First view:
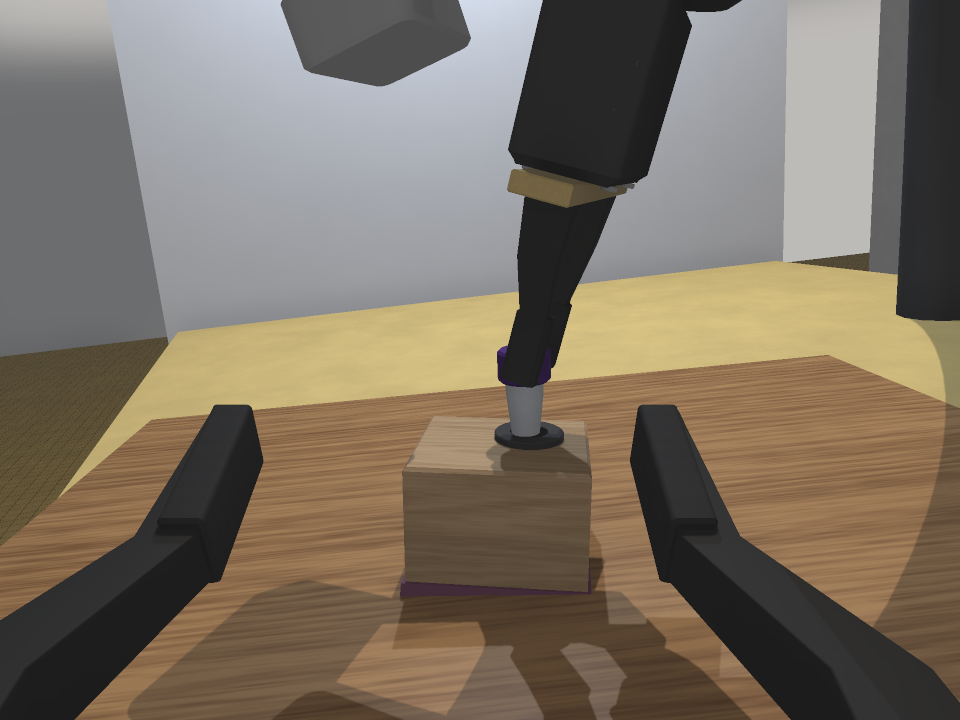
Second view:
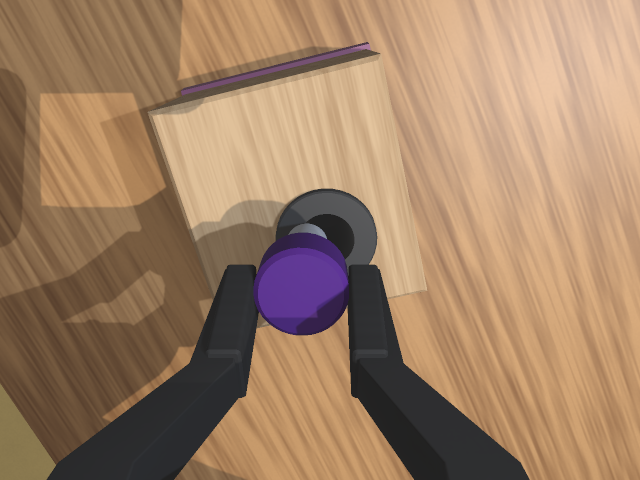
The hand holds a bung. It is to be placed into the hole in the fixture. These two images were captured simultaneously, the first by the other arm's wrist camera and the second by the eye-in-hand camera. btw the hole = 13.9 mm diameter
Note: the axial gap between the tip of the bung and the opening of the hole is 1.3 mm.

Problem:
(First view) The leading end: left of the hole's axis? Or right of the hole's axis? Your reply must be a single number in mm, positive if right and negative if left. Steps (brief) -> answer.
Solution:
Leading end at [525, 431], hole at [529, 431]
Gap along the axis ≈ 1.3 mm
Pushed straight in, it lands at [525, 435]
Its miss has a component of 3.3 px left
Scale that way ≈ 2.79 px/mm
Offset = 3.3 / 2.79 = 1.2 mm
=> -1.2
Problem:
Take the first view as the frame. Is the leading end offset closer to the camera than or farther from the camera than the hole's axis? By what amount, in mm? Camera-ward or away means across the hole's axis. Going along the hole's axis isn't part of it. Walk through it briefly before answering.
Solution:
The first view: leading end at [525, 431], hole at [529, 431]
The second view: leading end at [307, 243], hole at [326, 240]
Let g be the gap along the axis, d the offset away from the first view's camera, and s the offset to the right in the first view
s ≈ -1.2 mm
In the first view it looks -0.3 mm out along the axis: 0.94 g + 0.33 d = -0.3
In the second view it looks -4.8 mm across the axis (right is positive): 0.97 d + 0.23 s = -4.8
Solving: g = 1.3 mm, d = -4.7 mm
=> 4.7 mm closer
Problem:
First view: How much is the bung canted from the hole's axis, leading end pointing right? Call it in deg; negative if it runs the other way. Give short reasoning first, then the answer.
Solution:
Leading end at [525, 431]
10 mm back along its center line: [525, 405]
If it were straight, that would be at [526, 404]
The difference has a component of 1.1 px left
At about 2.85 px/mm, that's 1.1 / 2.85 = 0.4 mm
Its rear end leans asin(0.4 / 10) = 2° that way, so its leading end points right
=> 2
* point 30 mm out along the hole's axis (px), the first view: [530, 350]
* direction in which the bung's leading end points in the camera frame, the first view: [0.04, 0.97, 0.25]
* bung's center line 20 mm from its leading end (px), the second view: [303, 274]
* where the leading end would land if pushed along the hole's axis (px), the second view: [307, 241]
